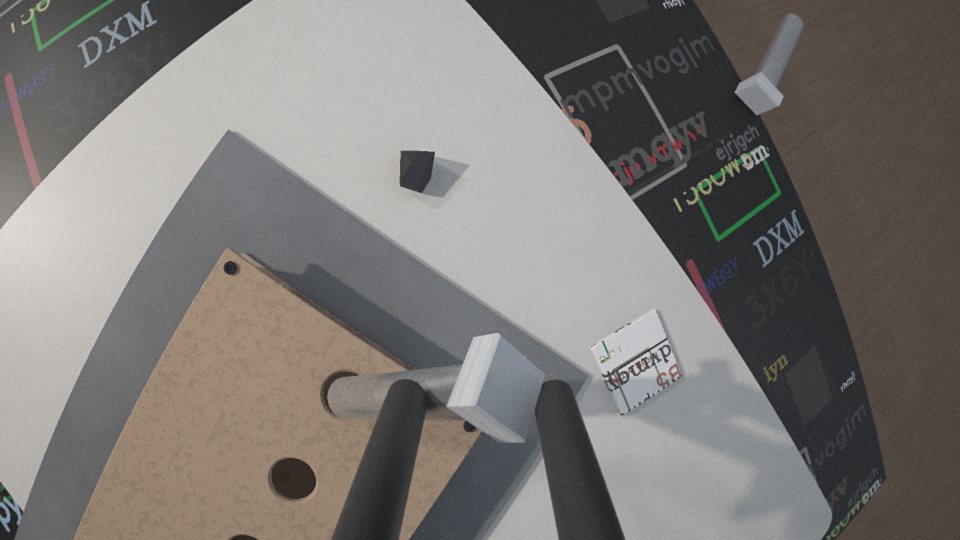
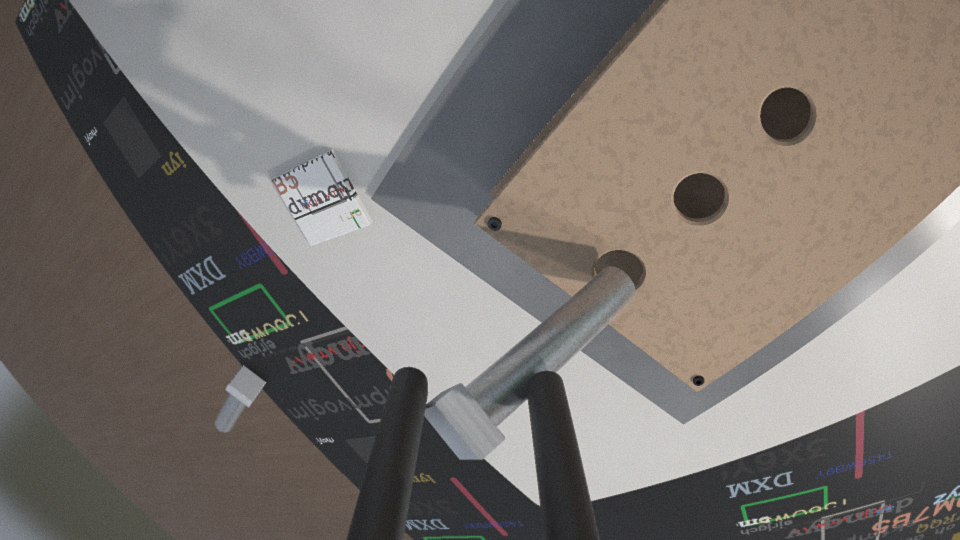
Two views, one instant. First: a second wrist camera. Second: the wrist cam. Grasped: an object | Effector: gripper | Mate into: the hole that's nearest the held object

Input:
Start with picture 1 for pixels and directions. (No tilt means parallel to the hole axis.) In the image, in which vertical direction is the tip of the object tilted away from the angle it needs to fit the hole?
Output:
Down
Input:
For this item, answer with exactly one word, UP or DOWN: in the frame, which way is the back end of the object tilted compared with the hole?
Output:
UP
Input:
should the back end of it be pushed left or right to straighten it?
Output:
left
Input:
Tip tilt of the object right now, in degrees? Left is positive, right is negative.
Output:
+33°
